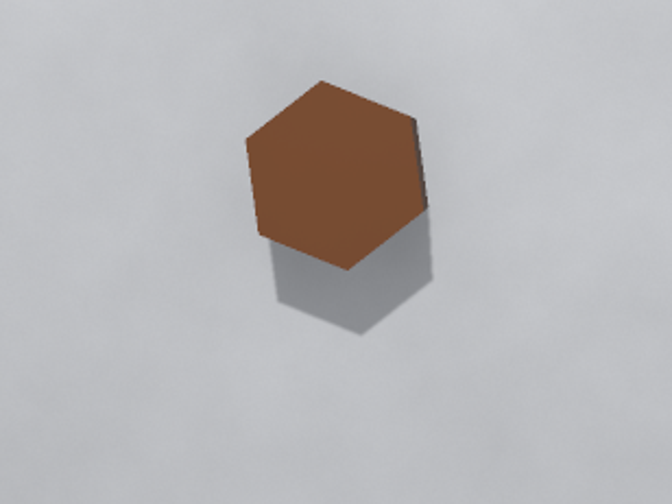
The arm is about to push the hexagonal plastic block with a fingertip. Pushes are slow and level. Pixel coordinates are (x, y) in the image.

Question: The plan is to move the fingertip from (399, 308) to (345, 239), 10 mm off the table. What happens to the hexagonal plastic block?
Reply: It slides, and turns clockwise by about 25° (seen from above).
